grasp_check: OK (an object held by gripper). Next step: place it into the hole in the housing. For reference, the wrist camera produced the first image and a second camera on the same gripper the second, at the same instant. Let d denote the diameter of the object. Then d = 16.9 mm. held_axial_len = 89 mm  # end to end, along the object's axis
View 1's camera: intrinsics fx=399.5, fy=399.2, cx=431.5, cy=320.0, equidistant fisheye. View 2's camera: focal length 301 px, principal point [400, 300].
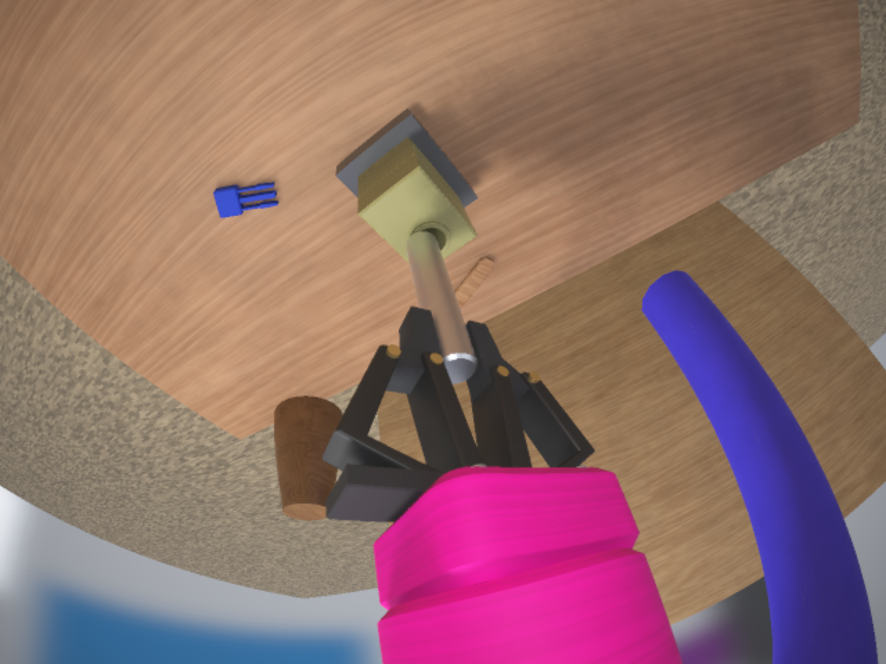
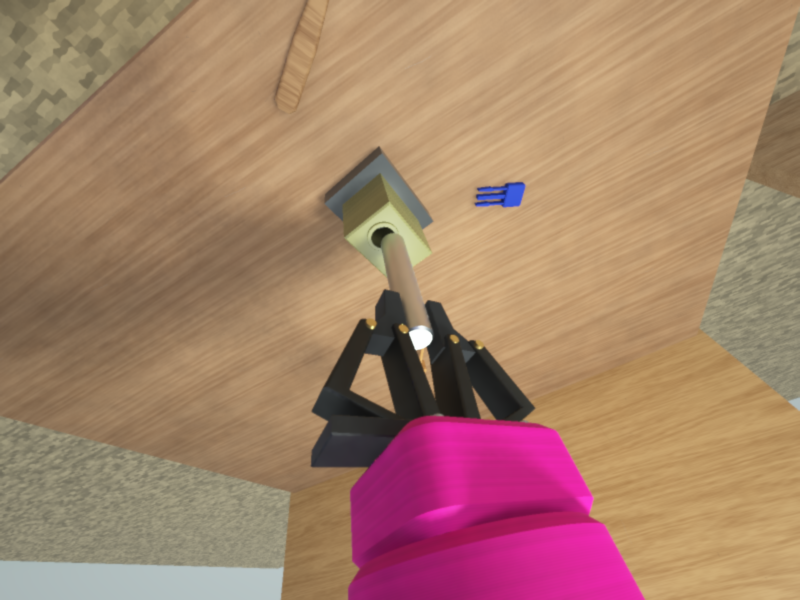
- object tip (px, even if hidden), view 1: [421, 244]
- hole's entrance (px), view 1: [430, 241]
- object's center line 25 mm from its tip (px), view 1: [428, 270]
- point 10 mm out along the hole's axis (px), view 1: [433, 251]
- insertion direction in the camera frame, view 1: [-0.16, -0.67, 0.73]
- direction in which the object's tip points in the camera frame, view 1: [-0.16, -0.67, 0.73]
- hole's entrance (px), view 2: [383, 237]
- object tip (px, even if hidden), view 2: [392, 243]
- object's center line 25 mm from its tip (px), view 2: [397, 263]
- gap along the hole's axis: 5 mm
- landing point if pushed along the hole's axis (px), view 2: [391, 239]
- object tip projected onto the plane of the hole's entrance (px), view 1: [420, 239]

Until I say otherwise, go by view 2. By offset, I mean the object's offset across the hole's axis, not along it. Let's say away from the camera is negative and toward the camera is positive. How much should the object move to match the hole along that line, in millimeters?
+3 mm

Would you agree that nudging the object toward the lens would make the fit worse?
No
